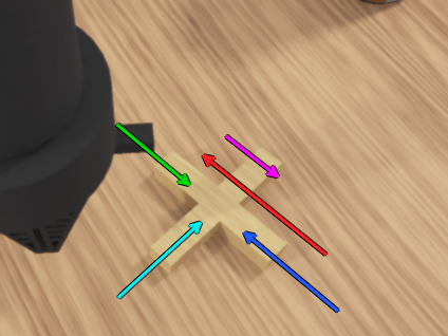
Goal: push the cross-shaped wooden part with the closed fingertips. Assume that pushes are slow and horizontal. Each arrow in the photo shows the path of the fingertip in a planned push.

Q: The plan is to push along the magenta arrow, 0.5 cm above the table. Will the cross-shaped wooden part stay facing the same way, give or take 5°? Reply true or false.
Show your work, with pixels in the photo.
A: The push goes from (226, 136) to (276, 175).
In the photo, it goes mostly right.
The center of mass is at (217, 208).
The push's line passes above the center of mass.
Pushing right, above the center of mass, turns it clockwise.
Answer: false
